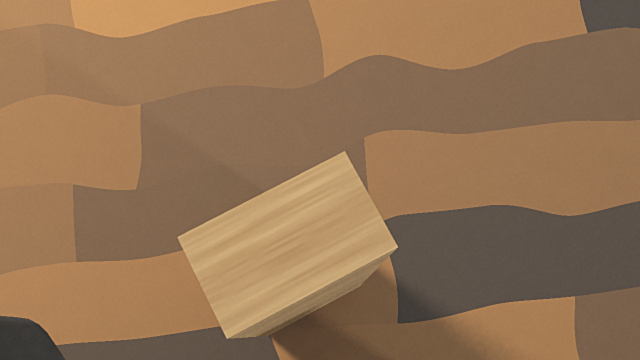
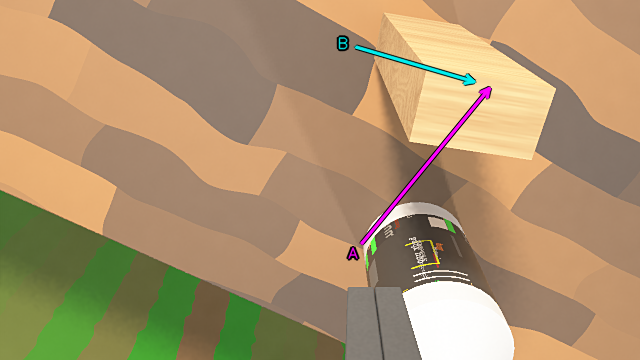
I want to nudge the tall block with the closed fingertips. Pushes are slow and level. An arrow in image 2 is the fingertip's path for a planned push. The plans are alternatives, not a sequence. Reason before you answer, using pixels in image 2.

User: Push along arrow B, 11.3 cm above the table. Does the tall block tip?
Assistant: Center of mass: (440, 69)
Path: (356, 47) to (473, 81)
The push is 11.3 cm up, and the edge of the base is 2.2 cm past the center of mass.
Tipping takes table friction over about 0.2, and most tables have more.
Answer: Yes.

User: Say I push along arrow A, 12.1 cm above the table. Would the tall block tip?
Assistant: Center of mass: (440, 69)
Path: (362, 243) to (489, 88)
The push is 12.1 cm up, and the edge of the base is 1.4 cm past the center of mass.
Tipping takes table friction over about 0.1, and most tables have more.
Answer: Yes.
